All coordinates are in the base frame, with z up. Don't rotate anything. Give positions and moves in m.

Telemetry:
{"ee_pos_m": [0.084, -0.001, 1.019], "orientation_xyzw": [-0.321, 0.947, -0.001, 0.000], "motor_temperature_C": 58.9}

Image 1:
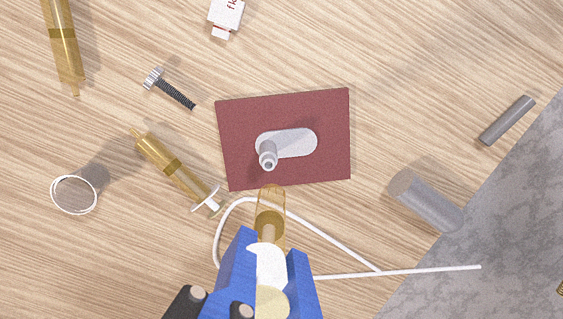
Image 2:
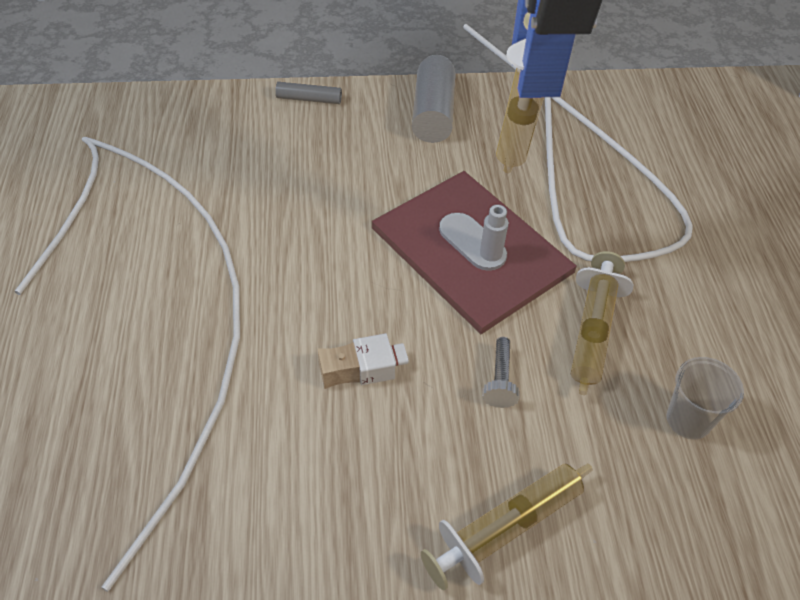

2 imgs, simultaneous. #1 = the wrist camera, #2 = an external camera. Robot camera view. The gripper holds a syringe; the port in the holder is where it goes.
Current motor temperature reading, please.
58.9 C

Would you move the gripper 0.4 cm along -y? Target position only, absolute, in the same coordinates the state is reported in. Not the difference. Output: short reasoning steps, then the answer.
Now at [0.084, -0.001, 1.019]
Move by [0.000, -0.004, 0.000]
x: 0.084 + 0.000 = 0.084
y: -0.001 - 0.004 = -0.005
z: 1.019 + 0.000 = 1.019
=> [0.084, -0.005, 1.019]

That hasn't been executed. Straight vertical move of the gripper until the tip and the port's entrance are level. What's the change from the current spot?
[0.000, 0.000, -0.027]
